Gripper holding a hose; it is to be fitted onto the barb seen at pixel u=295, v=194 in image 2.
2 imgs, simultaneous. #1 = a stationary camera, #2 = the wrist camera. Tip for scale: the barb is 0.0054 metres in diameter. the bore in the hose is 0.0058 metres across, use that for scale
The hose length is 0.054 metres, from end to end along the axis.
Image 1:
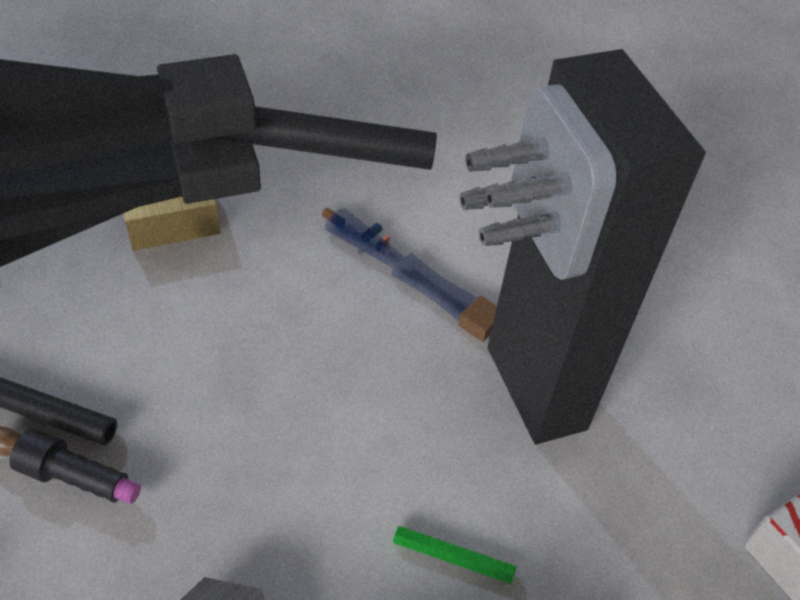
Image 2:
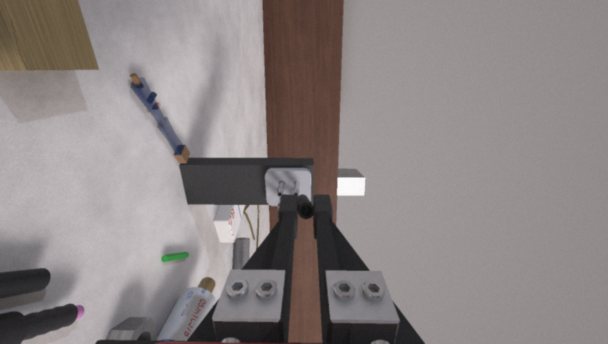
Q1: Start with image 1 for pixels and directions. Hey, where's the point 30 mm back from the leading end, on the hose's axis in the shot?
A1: [298, 131]
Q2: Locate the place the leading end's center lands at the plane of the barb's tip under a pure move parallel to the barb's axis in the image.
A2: [471, 144]
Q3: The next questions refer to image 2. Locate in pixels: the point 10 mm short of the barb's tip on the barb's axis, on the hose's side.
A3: [295, 201]
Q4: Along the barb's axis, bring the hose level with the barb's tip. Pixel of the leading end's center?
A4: [302, 194]
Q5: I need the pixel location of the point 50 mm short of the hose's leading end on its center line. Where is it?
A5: [305, 209]
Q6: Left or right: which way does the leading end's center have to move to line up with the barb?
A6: Left
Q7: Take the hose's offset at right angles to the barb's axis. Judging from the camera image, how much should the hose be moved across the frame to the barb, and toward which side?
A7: 5.0 mm toward the left
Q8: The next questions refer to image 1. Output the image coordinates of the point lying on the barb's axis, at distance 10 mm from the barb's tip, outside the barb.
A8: [427, 170]
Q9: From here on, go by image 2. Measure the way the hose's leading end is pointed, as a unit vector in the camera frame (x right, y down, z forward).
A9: [-0.03, 0.01, 1.00]
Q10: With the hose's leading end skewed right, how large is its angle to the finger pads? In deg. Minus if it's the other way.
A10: -2.7
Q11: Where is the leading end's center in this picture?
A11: [302, 200]
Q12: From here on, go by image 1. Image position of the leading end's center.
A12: [434, 151]
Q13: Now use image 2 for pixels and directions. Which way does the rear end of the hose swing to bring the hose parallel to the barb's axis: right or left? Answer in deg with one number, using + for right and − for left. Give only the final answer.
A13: -1.4
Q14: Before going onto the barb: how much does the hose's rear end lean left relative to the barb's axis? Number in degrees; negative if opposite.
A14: -1.4
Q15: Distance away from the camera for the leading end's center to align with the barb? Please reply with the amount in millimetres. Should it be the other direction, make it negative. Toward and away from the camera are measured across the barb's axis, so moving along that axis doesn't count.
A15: 0.5
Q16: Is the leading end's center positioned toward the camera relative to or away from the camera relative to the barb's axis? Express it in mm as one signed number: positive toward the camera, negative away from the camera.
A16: 0.5
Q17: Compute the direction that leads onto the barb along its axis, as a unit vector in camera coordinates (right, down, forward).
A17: [0.02, -0.39, 0.92]
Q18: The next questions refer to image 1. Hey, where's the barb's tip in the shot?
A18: [469, 162]
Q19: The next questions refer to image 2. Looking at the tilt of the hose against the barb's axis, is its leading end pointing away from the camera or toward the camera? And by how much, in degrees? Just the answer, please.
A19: Away, 24.0°
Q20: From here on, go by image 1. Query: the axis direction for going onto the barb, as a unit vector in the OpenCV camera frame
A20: [0.94, -0.21, 0.25]
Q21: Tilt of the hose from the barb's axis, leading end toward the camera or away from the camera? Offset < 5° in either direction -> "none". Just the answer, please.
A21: Toward
